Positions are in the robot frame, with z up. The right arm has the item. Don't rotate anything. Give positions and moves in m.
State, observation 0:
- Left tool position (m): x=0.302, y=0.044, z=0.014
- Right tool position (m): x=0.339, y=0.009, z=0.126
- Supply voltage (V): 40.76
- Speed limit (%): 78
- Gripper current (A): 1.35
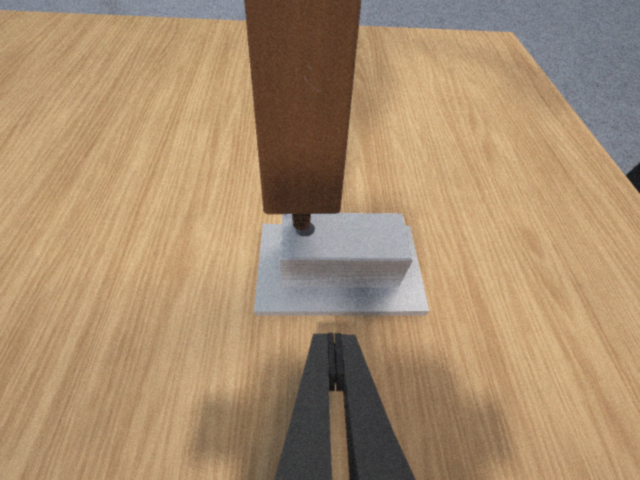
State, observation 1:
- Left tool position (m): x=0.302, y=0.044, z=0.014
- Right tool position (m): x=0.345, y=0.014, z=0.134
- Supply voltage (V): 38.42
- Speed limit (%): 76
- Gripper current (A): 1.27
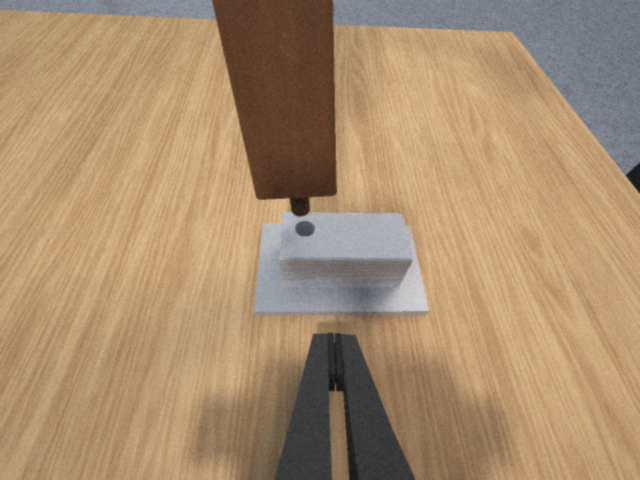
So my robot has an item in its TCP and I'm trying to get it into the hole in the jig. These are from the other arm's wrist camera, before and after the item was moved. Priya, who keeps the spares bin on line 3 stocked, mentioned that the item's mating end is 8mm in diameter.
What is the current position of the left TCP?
x=0.302, y=0.044, z=0.014
